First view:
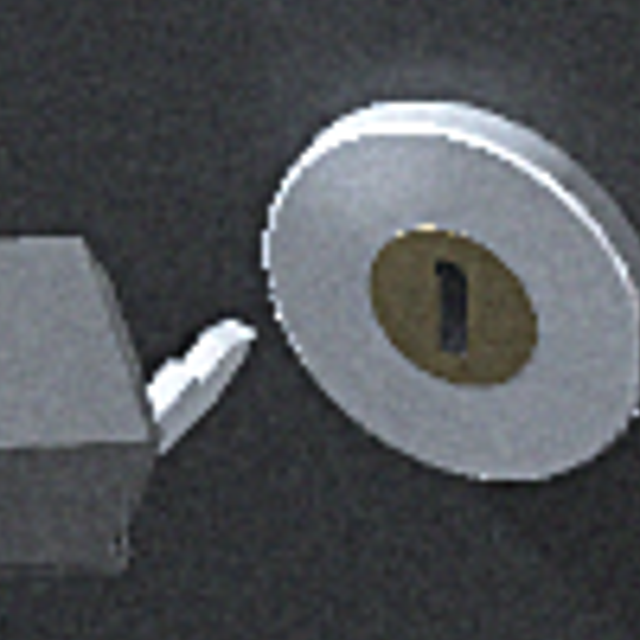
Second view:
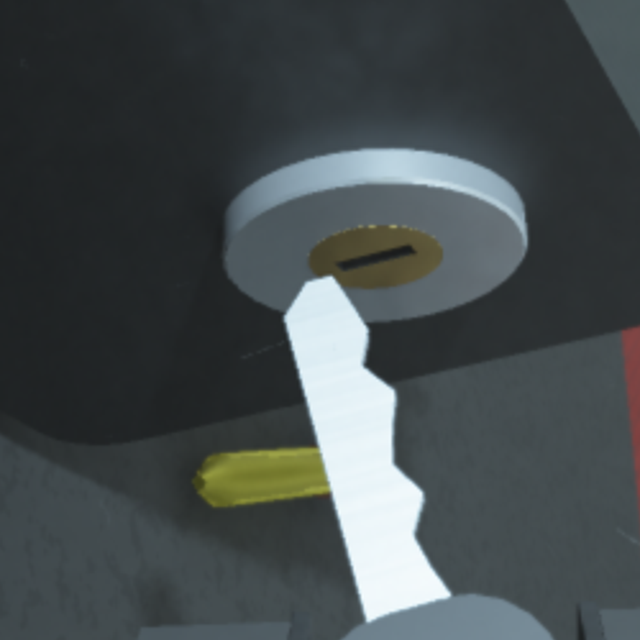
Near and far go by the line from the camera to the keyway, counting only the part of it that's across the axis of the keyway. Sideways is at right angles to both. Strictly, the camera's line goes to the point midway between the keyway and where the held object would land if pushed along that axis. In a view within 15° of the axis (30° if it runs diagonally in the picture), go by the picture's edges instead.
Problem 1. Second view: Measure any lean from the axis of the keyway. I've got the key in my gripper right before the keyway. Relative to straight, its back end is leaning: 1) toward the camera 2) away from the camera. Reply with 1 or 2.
1

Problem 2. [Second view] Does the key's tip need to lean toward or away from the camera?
It needs to lean toward the camera.

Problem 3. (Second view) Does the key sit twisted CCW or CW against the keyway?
It sits twisted 21° CW.

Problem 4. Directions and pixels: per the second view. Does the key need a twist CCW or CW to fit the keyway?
It needs a 21° twist CCW.

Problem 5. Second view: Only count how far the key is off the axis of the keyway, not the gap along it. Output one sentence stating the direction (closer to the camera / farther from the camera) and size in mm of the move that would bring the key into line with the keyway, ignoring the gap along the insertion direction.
Move it 12.6 mm farther from the camera.

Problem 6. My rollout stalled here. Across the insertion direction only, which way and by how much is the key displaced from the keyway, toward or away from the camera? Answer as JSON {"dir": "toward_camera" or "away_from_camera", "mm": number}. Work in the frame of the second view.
{"dir": "toward_camera", "mm": 12.6}

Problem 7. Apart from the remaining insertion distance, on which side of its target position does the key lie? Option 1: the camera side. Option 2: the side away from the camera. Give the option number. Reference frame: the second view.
1

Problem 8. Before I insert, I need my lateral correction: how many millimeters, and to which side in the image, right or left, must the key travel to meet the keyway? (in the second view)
5.7 mm, right

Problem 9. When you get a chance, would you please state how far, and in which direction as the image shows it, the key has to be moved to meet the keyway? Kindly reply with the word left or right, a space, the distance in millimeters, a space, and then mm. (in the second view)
right 5.7 mm

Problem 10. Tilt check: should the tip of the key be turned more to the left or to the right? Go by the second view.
right
